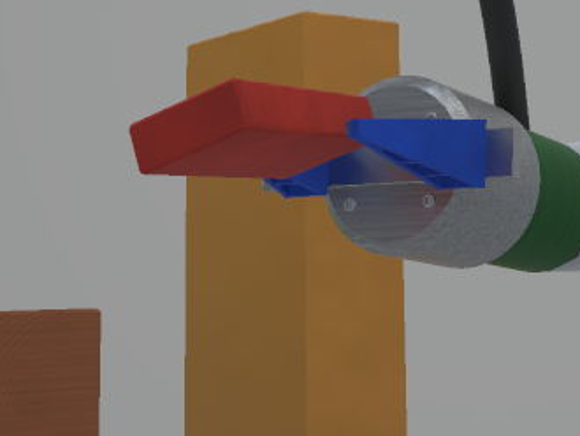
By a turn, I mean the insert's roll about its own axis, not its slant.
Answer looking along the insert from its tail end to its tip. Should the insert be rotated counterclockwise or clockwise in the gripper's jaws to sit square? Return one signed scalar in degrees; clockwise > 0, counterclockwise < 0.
-17
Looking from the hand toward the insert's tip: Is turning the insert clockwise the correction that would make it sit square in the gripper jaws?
No
